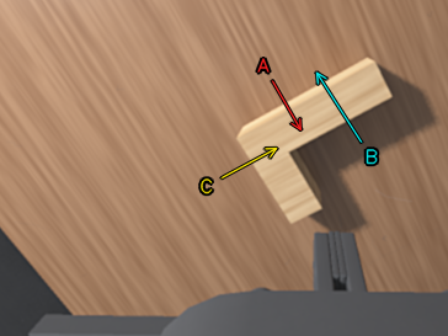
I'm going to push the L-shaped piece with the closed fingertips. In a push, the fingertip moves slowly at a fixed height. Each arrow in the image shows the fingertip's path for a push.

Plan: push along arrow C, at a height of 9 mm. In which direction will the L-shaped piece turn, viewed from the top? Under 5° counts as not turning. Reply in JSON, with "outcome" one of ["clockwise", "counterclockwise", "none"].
{"outcome": "none"}
